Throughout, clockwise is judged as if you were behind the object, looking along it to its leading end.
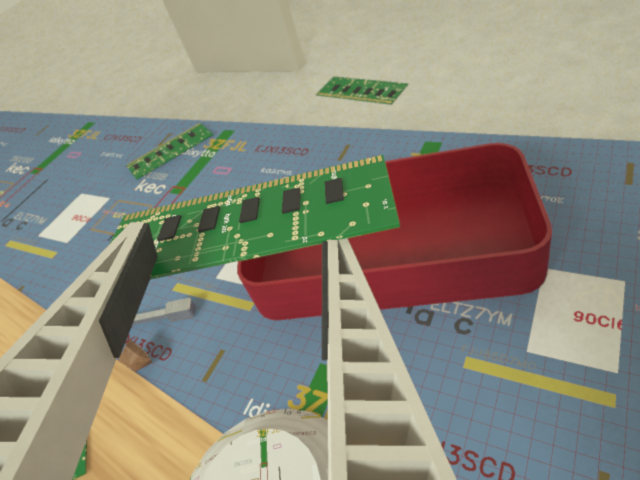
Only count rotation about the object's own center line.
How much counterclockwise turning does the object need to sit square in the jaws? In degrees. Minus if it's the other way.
-15

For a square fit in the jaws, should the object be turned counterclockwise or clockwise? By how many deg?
Clockwise, 15°
